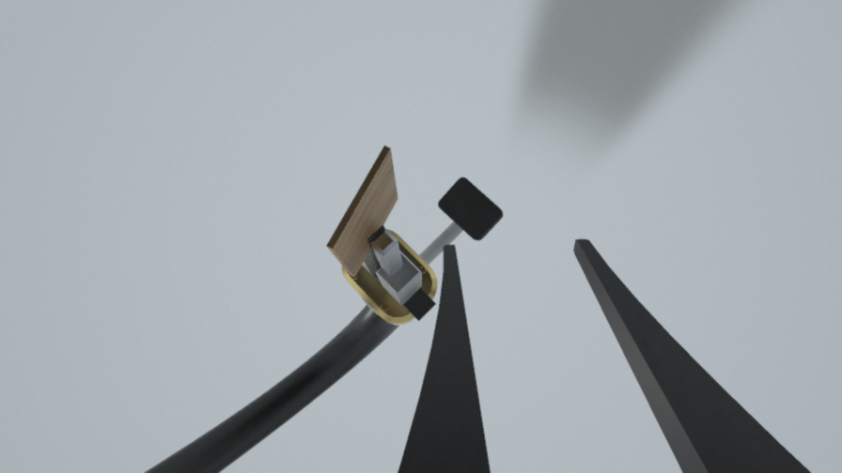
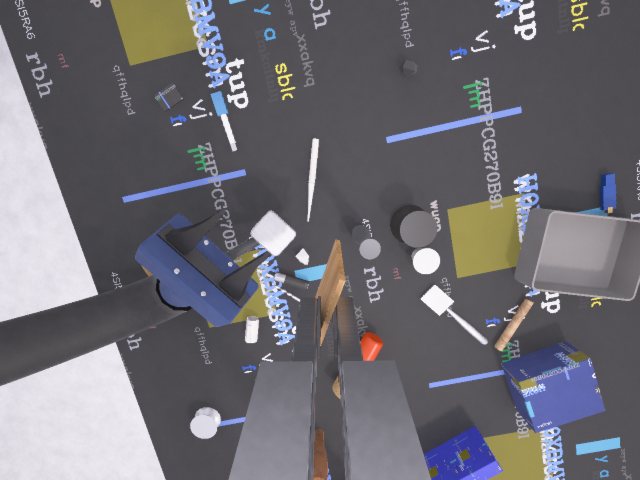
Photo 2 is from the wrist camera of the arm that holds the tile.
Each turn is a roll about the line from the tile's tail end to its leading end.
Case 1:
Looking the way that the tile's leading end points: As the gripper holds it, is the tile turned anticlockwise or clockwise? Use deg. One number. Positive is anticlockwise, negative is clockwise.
-19

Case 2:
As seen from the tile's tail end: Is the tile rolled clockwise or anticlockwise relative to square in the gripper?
Clockwise

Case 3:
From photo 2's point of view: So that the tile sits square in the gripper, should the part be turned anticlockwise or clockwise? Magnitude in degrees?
19° anticlockwise
